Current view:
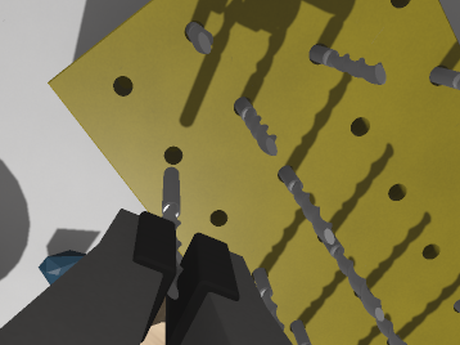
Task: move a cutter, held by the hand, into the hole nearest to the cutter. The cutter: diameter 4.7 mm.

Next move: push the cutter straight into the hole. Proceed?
Not yet. Shift the cutter 1 mm to the right. Then guide it straight in.
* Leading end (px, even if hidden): (171, 174)
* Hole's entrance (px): (173, 155)
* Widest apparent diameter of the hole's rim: 19 px
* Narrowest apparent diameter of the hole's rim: 18 px
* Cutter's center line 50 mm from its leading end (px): (171, 243)
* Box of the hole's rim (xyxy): [164, 146, 182, 164]
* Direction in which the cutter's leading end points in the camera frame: [0.01, -0.41, 0.91]
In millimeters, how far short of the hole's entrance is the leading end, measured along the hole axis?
Unclear from nearly end-on: about 9 to 28 mm. A look from the side would help.
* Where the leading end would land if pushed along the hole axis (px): (171, 156)
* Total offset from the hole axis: 1 mm
